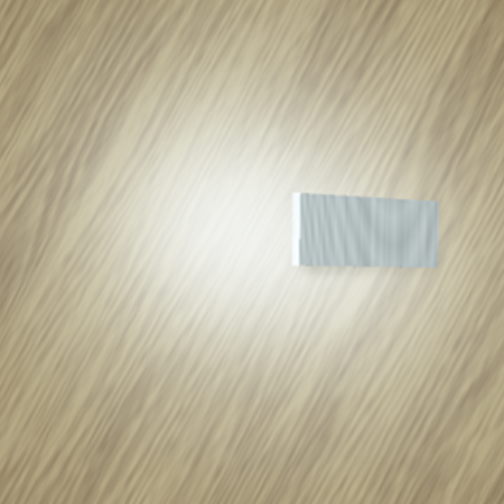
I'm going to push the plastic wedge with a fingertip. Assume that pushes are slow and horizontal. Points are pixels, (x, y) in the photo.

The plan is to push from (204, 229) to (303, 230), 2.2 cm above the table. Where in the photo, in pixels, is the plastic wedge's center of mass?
(347, 232)

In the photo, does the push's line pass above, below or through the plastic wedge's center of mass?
Through it

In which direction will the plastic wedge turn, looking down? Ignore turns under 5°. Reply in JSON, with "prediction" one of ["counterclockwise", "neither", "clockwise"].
{"prediction": "neither"}
